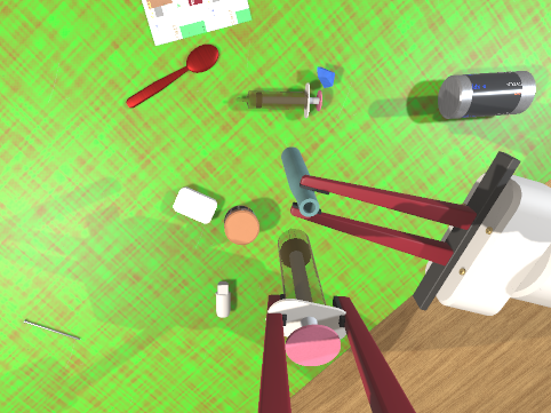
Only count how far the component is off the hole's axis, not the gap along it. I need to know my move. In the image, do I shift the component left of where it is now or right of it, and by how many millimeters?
Right of it, 15.6 mm
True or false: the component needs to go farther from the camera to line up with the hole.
False
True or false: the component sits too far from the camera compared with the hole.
True
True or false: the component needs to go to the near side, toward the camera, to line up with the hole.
True
